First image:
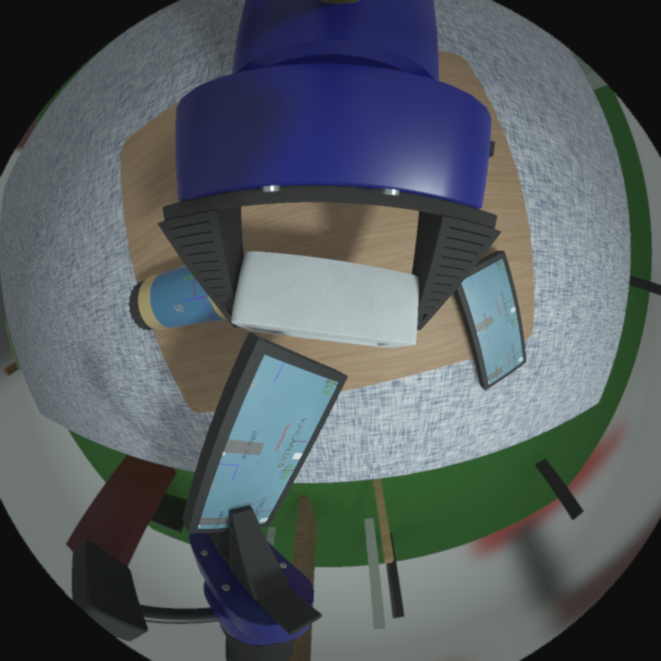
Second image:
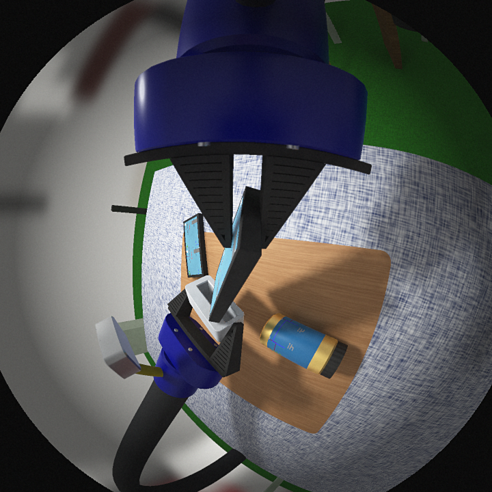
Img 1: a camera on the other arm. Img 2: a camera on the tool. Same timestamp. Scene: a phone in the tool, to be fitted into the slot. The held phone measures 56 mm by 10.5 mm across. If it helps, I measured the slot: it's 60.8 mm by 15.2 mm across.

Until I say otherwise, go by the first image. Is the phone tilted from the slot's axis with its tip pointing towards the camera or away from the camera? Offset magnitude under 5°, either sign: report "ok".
ok

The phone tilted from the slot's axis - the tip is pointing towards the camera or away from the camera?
Towards

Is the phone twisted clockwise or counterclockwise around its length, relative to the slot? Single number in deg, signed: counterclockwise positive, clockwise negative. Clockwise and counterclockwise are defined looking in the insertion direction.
-40

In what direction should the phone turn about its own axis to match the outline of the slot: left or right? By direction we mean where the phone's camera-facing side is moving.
Left

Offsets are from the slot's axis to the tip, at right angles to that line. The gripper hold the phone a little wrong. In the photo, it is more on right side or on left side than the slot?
Left side

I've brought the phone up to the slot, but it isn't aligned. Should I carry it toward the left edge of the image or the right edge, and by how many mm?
The right edge, 5.0 mm

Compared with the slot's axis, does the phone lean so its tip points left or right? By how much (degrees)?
19° right

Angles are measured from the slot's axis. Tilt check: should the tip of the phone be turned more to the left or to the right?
left
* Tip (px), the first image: [304, 356]
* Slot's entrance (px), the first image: [318, 337]
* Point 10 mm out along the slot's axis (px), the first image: [315, 359]
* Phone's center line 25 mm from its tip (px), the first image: [282, 404]
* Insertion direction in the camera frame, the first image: [0.11, -0.99, 0.09]
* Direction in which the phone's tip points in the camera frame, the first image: [0.44, -0.90, 0.07]
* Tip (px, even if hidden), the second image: [217, 297]
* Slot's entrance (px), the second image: [215, 299]
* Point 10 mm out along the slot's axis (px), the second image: [214, 294]
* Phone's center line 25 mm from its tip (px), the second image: [221, 287]
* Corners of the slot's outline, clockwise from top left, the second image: [197, 285], [207, 280], [237, 314], [225, 322]
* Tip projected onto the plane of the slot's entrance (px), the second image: [217, 302]
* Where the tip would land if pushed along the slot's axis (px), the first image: [307, 335]
